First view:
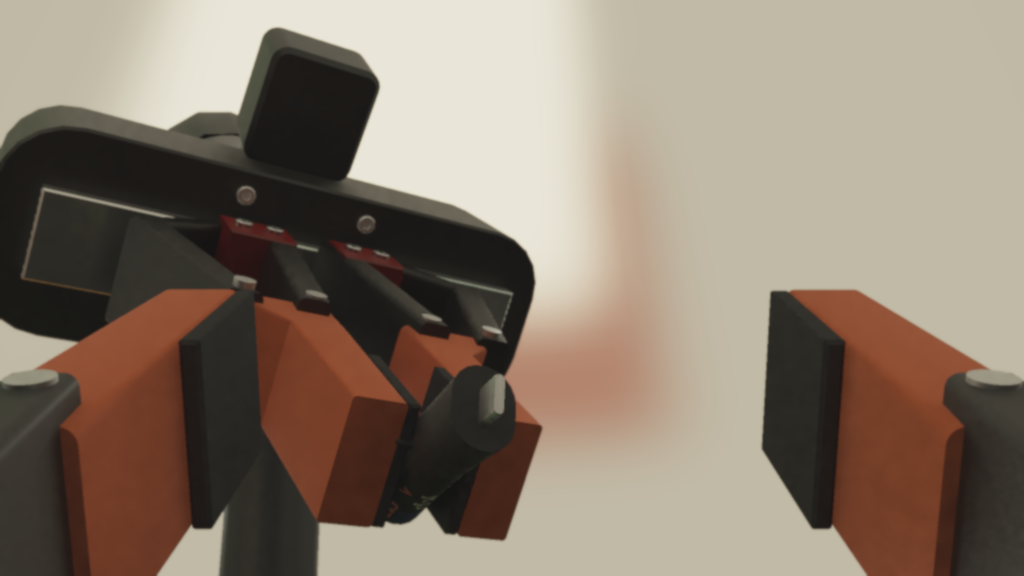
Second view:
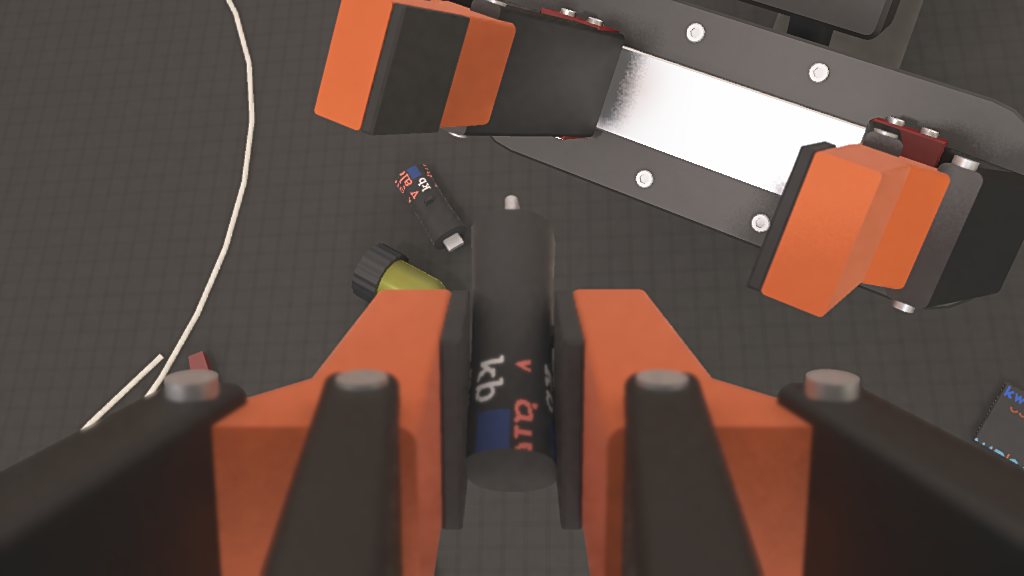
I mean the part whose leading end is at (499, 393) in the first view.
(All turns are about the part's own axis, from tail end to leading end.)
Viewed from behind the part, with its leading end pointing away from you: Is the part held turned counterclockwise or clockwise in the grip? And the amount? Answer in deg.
counterclockwise, 7.8°

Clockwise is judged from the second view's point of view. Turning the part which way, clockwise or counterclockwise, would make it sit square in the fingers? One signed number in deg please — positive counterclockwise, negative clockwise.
-7.8

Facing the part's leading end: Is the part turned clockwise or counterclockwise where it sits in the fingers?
clockwise

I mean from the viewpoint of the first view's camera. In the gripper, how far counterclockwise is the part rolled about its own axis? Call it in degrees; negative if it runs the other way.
-7.8
